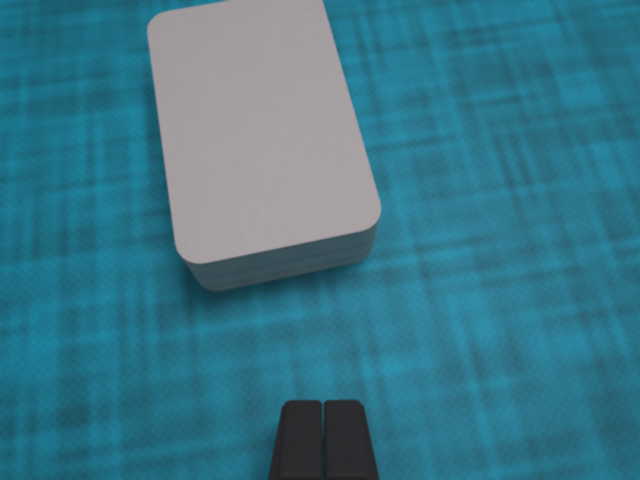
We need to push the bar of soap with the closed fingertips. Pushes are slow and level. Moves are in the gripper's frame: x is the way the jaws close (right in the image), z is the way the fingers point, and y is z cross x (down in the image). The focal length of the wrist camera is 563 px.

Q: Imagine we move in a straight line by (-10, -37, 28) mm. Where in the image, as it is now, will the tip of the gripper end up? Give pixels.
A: (281, 233)

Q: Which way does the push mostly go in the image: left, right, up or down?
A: up

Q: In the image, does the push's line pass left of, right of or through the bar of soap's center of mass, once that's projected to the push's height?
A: Through it

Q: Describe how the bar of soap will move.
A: It slides along with almost no turn.
